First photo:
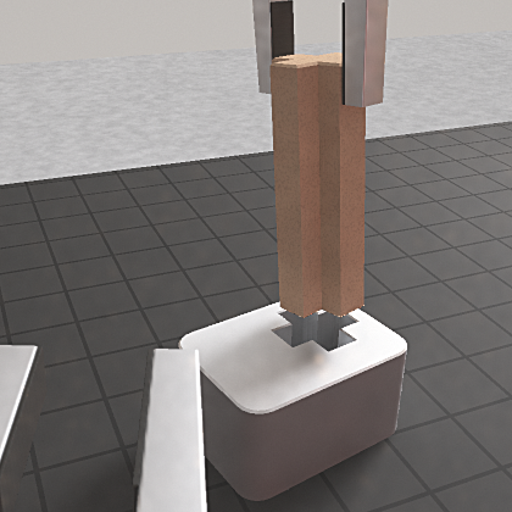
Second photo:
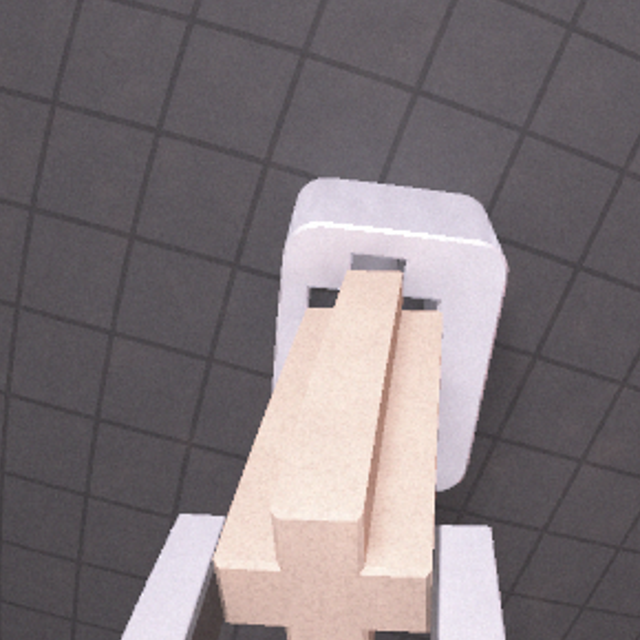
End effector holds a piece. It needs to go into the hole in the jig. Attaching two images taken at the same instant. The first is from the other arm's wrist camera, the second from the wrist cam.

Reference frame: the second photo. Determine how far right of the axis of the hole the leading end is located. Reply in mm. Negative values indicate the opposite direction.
1

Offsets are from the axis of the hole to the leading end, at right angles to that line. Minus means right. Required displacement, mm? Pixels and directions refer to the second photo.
1 mm

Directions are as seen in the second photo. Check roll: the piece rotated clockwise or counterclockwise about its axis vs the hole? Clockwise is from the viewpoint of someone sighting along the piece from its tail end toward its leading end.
counterclockwise

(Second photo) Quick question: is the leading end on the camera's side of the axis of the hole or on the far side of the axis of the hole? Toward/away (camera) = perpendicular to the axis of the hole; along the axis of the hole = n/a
camera's side

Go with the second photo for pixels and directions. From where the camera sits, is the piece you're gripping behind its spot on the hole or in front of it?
In front

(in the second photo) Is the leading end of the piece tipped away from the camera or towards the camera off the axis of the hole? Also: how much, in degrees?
away, 0.9°

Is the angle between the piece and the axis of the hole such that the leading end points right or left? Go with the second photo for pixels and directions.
right

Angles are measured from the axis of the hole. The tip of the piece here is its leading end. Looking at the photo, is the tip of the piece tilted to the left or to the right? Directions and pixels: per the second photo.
To the right.

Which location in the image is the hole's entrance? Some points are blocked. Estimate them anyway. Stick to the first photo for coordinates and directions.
[315, 325]

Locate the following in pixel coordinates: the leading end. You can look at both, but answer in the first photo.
[321, 300]

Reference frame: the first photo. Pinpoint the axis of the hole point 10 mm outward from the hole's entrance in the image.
[316, 307]

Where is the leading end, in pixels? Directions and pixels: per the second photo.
[374, 332]

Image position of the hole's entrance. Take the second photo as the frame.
[370, 318]

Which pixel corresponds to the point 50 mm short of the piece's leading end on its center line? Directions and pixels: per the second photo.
[355, 427]

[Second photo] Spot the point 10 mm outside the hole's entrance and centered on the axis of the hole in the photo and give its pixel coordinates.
[371, 333]

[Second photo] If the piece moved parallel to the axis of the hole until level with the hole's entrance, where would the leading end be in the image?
[374, 312]

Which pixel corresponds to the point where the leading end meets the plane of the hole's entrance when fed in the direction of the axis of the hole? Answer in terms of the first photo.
[319, 325]
